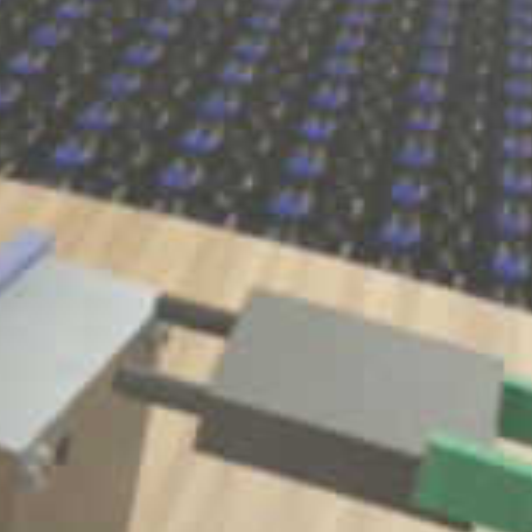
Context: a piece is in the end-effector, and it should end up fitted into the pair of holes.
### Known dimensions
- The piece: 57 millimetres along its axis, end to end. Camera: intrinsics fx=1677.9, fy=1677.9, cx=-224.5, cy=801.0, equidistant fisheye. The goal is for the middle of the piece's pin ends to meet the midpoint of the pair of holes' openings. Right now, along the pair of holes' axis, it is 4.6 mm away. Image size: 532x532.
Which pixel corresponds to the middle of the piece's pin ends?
(136, 339)
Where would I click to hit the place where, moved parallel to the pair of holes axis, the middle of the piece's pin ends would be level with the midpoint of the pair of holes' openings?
(109, 330)
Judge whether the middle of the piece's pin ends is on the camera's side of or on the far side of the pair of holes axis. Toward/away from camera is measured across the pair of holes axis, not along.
Camera's side
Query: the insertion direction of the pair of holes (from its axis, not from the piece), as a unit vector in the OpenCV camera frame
[-0.84, -0.40, 0.36]
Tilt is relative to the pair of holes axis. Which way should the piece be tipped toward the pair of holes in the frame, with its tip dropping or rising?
rising
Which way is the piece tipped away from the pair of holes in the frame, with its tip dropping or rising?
dropping
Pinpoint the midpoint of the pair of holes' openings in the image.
(96, 415)
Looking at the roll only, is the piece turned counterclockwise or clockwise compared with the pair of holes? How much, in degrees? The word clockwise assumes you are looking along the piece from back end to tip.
Clockwise, 1°
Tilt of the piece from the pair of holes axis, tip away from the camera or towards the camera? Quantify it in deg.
Towards, 8°
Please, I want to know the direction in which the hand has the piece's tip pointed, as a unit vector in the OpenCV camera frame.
[-0.92, -0.30, 0.26]
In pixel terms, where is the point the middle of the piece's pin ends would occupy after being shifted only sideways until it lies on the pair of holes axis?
(122, 425)
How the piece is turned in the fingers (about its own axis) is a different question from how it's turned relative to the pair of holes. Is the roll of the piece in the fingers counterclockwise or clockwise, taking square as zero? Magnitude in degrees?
Counterclockwise, 13°
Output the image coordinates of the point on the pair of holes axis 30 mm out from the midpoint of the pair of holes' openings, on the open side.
(267, 479)
